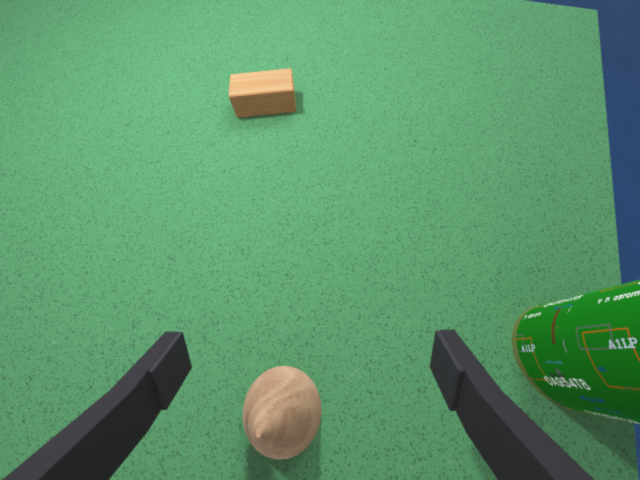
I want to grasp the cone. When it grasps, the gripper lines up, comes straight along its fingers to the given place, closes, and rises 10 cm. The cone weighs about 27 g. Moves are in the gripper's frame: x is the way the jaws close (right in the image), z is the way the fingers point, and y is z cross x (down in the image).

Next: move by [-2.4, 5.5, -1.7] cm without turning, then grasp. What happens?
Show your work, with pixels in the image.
Open fingertips: [144, 467] and [377, 470]
Their height above the table: 4.7 cm
Way in: clear.
Between the pads: nothing. They close 0.5 cm short of it.
Answer: The fingers miss it, and close on air.

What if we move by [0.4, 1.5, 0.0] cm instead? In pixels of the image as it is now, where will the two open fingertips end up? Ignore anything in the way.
[202, 375] and [435, 375]

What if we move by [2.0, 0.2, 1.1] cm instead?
[239, 335] and [464, 334]
